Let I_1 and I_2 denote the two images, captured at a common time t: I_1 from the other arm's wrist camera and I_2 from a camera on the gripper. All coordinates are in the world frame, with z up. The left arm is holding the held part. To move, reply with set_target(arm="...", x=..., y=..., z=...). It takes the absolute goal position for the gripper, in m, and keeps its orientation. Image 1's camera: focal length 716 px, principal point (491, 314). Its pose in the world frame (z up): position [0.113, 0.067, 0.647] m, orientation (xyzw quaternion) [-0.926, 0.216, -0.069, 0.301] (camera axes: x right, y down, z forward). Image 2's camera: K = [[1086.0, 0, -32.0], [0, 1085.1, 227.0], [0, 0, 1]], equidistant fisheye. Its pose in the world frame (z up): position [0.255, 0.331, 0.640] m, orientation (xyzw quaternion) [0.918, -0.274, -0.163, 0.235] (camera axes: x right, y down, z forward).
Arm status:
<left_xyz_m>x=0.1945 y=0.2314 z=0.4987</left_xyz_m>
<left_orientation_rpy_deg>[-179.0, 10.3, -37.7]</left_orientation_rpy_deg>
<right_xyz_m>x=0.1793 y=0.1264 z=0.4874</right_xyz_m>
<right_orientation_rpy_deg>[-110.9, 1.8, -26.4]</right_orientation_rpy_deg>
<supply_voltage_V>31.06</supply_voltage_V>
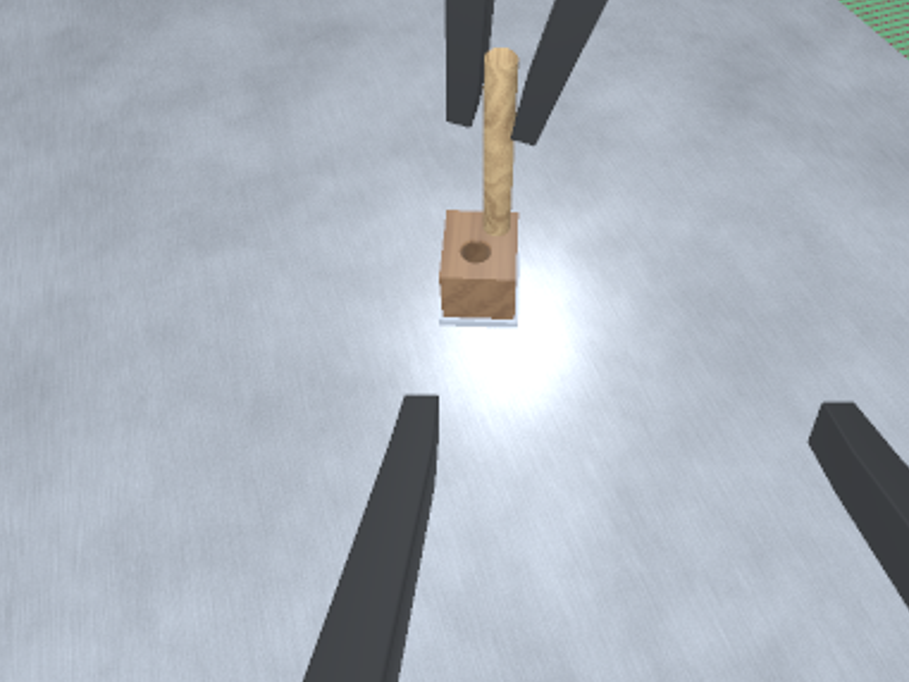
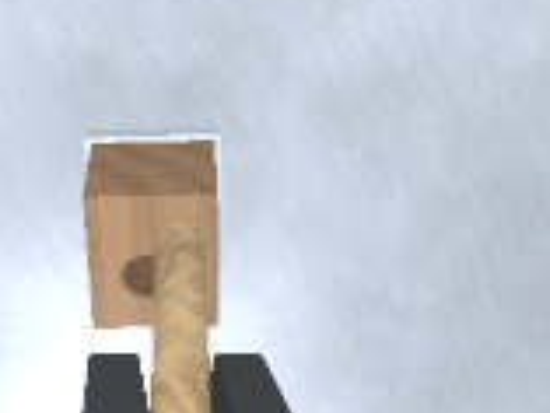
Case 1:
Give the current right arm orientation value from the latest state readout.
[-110.9, 1.8, -26.4]
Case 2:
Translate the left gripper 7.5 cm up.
set_target(arm="left", x=0.1945, y=0.2314, z=0.5737)
